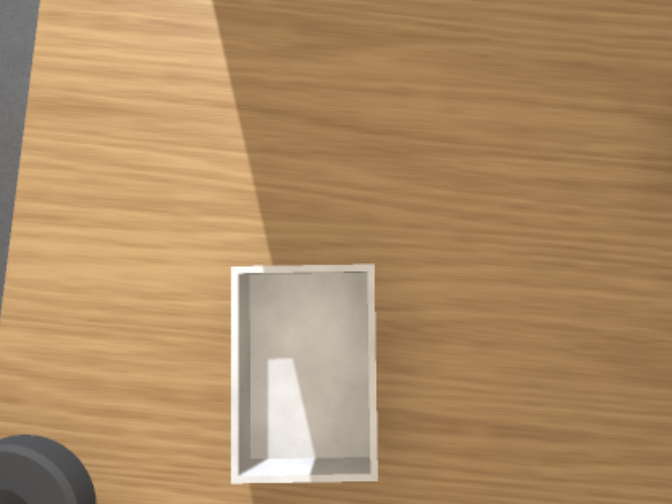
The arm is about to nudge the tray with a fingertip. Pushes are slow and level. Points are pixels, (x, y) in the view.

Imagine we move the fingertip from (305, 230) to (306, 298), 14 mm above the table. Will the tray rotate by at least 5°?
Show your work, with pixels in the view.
In the view, it goes mostly down.
The center of mass is at (308, 366).
The push's line passes through the center of mass.
Pushing down, through the center of mass, slides it with almost no turn.
Answer: No.
